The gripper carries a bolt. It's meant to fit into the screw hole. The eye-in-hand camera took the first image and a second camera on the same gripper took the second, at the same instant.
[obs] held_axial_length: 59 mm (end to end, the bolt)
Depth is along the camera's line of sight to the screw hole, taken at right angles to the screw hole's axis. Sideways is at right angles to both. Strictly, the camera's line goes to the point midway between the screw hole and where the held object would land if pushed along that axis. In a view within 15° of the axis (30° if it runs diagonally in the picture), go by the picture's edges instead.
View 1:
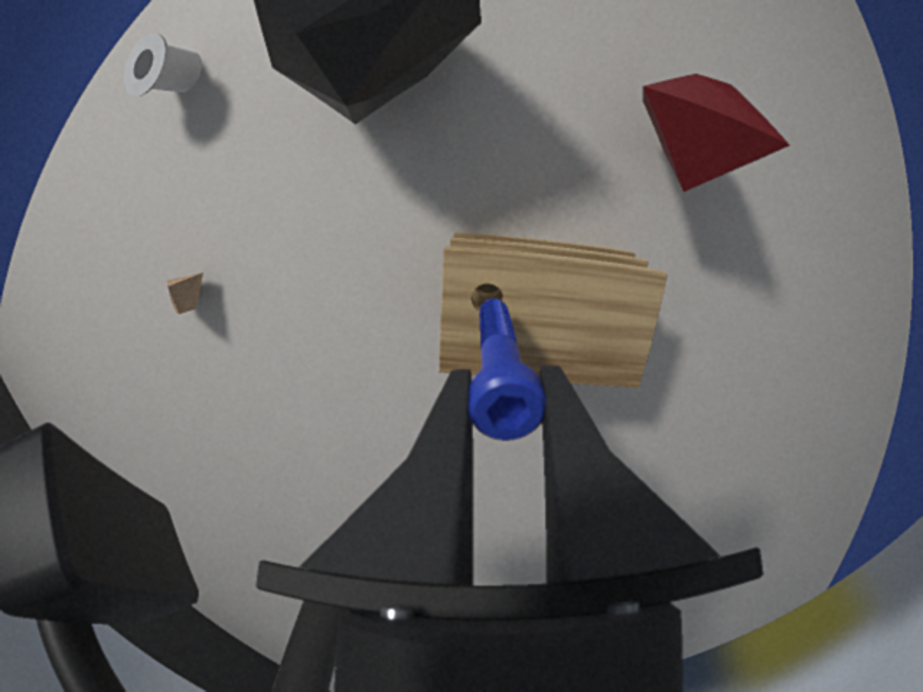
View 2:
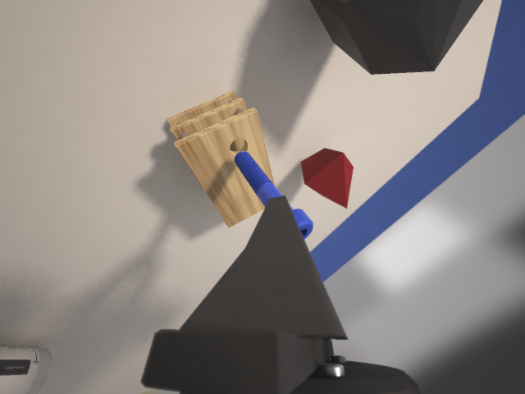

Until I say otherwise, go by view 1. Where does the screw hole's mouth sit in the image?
(487, 298)
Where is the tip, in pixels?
(493, 312)
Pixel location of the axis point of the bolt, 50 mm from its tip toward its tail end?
(505, 390)
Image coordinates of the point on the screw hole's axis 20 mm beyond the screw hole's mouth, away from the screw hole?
(486, 319)
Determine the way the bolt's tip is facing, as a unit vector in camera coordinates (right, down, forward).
[0.03, -0.42, 0.91]
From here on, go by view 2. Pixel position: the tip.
(241, 158)
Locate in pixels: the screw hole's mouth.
(239, 147)
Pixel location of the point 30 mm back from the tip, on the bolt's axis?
(265, 190)
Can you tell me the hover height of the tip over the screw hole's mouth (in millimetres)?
8 mm
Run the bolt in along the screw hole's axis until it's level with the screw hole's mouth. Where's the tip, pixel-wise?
(237, 152)
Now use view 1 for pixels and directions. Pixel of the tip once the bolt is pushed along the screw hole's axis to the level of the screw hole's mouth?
(493, 304)
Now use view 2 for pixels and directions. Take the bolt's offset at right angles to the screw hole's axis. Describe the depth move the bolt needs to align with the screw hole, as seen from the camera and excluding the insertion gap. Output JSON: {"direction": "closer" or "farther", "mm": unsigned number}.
{"direction": "closer", "mm": 2}
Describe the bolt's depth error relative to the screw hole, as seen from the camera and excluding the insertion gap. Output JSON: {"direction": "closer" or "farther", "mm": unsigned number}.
{"direction": "farther", "mm": 2}
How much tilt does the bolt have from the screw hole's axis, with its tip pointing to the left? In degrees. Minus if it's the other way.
0
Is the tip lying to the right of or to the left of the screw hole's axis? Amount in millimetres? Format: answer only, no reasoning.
Left, 3 mm
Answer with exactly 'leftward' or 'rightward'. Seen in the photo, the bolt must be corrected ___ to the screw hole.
rightward
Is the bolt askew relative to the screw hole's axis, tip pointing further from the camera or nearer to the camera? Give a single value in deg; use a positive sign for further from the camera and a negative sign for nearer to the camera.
-3
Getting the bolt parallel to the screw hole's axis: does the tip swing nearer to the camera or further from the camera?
Further
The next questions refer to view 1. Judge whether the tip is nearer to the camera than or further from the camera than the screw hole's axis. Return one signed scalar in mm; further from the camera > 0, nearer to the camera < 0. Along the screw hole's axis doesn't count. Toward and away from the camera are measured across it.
+2
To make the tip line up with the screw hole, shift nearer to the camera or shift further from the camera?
Nearer
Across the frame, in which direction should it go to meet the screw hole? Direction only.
left
